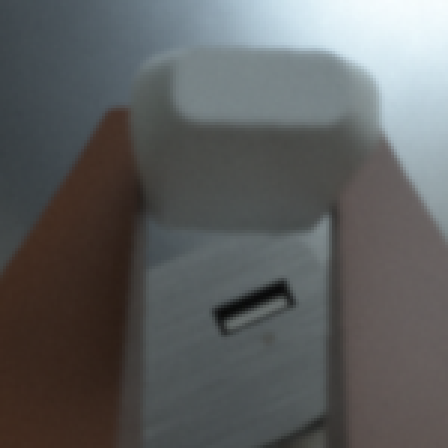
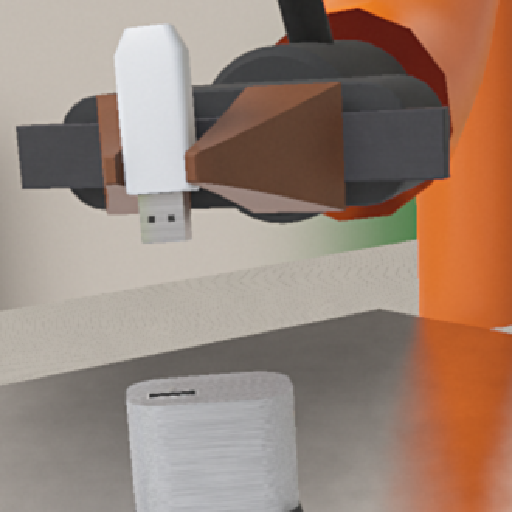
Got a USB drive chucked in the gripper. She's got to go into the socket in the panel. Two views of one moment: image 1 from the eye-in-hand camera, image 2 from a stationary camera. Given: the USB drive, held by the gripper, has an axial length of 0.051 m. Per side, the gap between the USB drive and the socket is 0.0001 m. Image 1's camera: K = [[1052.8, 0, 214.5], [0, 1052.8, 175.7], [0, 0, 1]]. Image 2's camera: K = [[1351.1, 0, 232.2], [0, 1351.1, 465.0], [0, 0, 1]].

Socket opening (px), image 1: [253, 307]
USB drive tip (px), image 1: [231, 214]
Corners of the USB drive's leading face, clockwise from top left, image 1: [178, 193], [283, 197], [283, 236], [177, 232]
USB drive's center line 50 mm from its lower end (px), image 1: [261, 88]
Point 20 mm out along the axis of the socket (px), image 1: [256, 281]
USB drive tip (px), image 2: [167, 241]
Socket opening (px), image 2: [172, 394]
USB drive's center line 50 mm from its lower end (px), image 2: [149, 30]
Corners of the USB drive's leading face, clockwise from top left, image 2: [141, 243], [148, 242], [193, 240], [185, 241]
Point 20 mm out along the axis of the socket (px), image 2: [166, 317]
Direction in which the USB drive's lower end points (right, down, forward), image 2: [0.07, 0.97, 0.21]
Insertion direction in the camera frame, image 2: [0.06, 0.95, 0.30]
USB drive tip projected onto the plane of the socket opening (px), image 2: [178, 398]
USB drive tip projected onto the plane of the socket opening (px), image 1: [231, 281]

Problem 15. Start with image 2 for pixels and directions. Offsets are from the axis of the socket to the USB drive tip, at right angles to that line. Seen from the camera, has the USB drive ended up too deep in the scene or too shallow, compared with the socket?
Too shallow

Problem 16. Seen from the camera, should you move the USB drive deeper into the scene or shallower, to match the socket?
Deeper

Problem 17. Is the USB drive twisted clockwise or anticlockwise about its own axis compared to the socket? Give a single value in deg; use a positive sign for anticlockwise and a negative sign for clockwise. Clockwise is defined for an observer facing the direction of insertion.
-25

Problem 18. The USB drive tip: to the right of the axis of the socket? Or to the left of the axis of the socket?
Right

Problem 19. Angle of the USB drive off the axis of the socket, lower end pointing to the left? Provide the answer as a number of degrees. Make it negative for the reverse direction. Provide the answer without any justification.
0

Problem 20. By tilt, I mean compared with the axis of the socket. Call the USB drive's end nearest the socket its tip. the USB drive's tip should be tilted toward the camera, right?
no

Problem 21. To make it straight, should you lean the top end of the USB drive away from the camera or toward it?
toward

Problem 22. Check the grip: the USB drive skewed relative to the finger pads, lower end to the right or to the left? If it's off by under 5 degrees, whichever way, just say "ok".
ok

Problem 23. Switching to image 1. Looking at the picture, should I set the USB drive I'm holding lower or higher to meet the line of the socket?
lower

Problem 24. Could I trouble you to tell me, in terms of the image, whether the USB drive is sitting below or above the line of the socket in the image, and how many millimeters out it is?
Above, 4 mm
